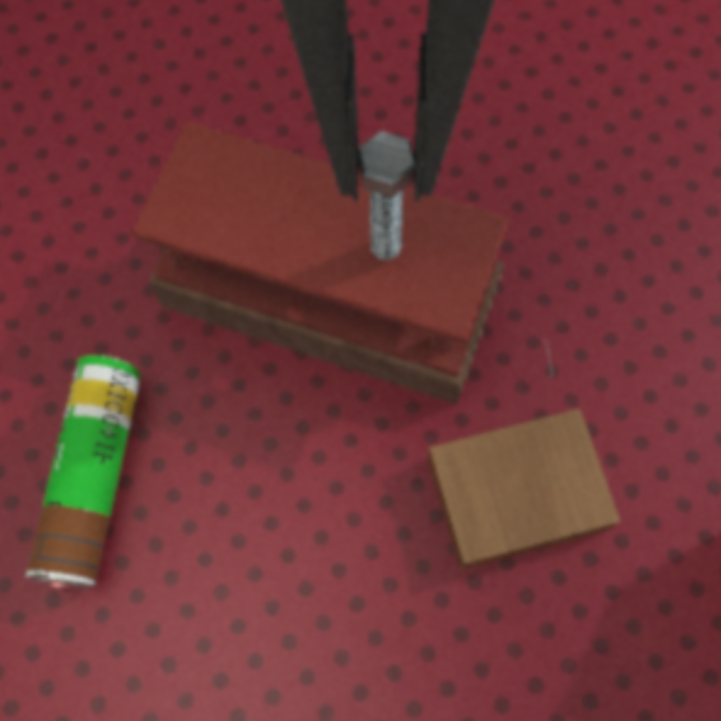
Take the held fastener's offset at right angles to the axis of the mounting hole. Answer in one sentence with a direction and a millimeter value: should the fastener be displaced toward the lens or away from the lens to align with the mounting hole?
It should be displaced 2.3 mm away from the lens.
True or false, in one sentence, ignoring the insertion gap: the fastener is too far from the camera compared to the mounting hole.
False, it is not too far from the camera.
